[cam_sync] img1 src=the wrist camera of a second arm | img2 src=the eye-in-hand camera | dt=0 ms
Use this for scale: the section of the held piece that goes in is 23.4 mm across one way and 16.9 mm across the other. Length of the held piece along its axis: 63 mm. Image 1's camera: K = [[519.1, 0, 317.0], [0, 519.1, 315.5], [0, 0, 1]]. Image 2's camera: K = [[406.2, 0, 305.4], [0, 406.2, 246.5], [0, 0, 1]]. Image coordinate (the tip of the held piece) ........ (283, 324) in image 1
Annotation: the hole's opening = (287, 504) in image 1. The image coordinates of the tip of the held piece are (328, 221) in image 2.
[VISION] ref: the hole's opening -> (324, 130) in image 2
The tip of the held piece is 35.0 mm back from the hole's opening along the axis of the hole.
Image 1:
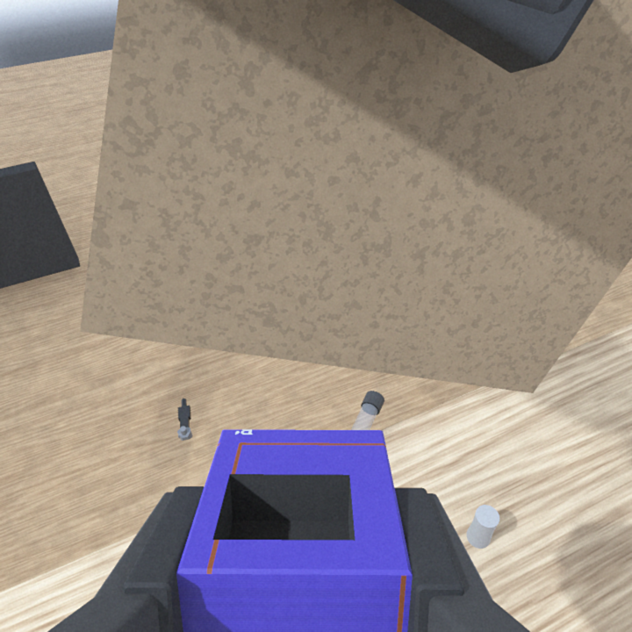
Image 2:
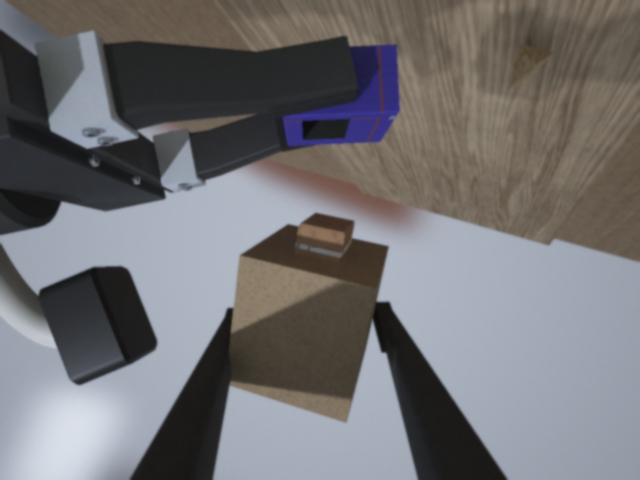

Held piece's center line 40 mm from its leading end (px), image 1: (379, 58)
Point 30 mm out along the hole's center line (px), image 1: (283, 353)
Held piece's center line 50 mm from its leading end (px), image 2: (308, 337)
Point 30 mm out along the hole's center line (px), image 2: (328, 208)
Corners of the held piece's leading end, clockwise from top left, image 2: (300, 223), (315, 212), (354, 220), (344, 232)
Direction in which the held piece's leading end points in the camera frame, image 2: [0.15, -0.94, -0.30]
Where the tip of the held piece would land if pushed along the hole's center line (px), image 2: (324, 130)
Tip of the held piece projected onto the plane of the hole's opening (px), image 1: (287, 504)

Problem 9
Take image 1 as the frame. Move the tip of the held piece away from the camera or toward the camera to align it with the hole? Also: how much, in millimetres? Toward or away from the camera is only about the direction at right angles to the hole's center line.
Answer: 0.0 mm

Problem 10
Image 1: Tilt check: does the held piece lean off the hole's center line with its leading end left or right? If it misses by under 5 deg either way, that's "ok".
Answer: Left

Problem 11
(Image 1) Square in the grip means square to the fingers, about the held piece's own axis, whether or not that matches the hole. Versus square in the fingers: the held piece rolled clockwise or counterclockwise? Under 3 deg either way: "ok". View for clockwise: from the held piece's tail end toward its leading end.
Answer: Counterclockwise

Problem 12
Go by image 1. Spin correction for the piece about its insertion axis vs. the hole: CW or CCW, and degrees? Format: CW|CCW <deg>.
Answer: CW 14

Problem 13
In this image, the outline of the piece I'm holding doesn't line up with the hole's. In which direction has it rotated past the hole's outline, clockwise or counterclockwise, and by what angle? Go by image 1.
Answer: Counterclockwise, 14°.

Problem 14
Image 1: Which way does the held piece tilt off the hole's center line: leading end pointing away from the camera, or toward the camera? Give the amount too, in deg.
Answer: Away, 13 deg

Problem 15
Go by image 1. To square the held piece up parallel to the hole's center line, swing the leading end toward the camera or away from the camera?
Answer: Toward

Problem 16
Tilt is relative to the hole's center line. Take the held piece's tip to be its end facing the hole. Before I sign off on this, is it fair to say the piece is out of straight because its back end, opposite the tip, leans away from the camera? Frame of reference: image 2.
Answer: Yes

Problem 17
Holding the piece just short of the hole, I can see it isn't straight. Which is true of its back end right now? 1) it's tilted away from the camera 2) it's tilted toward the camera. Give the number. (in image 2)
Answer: 1
